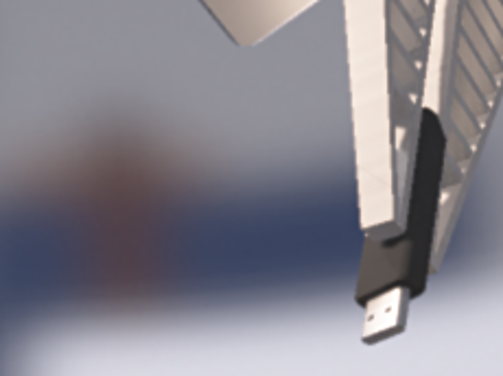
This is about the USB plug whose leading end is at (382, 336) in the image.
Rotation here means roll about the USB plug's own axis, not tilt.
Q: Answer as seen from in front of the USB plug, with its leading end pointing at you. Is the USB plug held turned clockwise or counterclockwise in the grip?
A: counterclockwise
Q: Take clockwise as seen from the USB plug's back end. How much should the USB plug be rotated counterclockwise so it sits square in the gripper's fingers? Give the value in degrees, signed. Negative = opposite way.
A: +17
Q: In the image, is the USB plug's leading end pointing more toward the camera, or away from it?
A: toward
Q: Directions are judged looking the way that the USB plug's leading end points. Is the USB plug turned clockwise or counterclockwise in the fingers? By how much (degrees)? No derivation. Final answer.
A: clockwise, 17 deg
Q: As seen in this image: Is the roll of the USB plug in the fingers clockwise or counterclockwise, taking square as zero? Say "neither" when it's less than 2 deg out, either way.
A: counterclockwise
